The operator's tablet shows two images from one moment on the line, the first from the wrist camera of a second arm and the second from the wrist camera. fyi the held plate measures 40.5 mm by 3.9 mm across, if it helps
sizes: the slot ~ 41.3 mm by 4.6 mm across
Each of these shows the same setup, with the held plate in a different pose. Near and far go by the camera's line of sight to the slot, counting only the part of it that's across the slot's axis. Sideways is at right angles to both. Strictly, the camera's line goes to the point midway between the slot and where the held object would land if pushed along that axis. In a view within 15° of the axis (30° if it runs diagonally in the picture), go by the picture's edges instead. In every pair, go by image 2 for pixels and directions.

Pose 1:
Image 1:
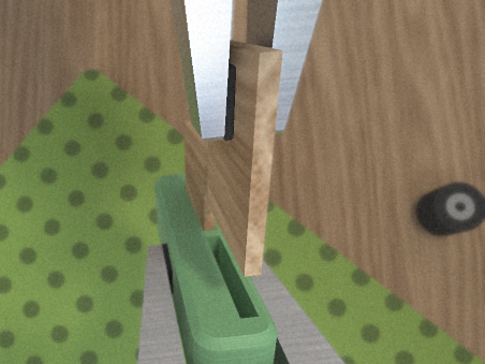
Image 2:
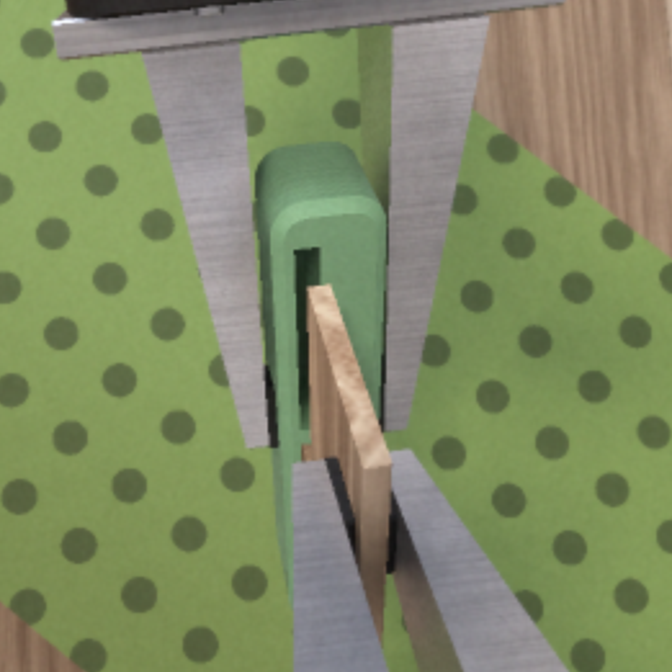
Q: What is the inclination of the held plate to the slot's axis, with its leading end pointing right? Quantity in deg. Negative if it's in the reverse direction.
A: 0
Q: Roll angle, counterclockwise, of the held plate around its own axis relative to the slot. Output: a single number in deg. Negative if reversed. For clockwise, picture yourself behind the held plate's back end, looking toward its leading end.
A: 0
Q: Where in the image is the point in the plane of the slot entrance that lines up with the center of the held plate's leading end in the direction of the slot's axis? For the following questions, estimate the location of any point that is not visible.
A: (309, 345)
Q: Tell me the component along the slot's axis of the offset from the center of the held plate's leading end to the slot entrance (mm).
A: 12

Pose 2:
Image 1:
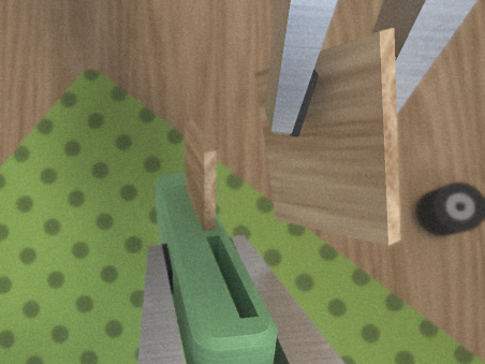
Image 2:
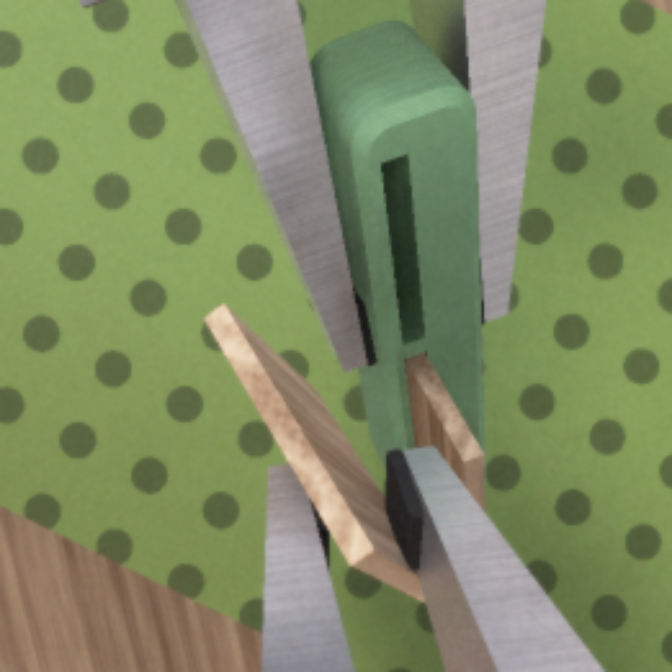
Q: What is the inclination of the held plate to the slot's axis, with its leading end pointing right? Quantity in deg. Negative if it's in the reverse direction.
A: -6
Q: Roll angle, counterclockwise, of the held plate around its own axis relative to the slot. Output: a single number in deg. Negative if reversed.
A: 19
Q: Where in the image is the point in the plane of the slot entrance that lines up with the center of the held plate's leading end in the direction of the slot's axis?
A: (252, 324)
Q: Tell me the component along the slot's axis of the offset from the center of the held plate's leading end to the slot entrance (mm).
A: 9

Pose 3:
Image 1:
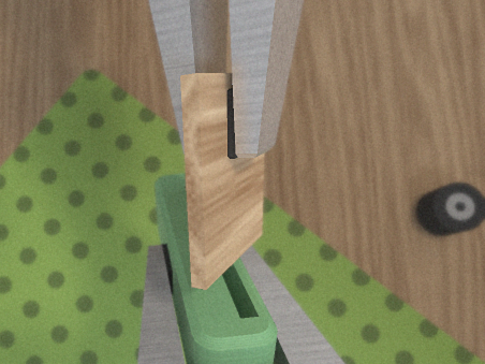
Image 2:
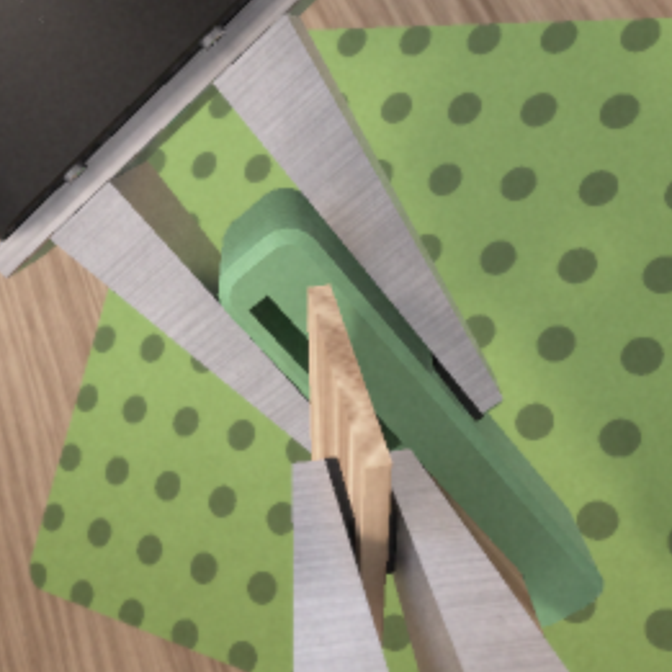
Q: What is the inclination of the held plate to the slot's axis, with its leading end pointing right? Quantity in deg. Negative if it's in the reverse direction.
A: -5
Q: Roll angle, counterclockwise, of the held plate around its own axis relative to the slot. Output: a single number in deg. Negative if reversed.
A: -37
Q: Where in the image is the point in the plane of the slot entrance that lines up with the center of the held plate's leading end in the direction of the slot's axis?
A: (317, 366)
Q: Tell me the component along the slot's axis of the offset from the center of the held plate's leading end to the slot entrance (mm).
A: 7

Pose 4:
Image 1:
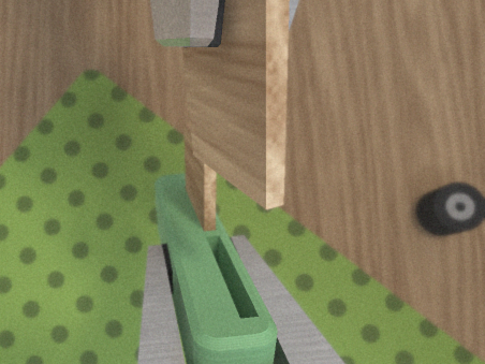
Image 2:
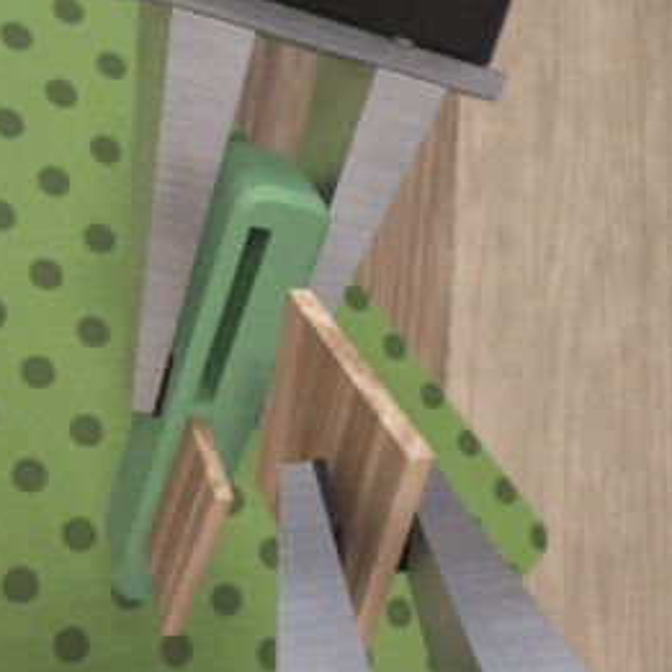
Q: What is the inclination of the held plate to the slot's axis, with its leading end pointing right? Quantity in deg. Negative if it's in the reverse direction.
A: -4
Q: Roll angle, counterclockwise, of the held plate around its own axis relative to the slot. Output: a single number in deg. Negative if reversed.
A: 10
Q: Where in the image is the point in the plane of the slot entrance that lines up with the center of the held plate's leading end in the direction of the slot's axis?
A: (240, 309)
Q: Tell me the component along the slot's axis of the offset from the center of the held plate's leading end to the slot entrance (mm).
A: 30
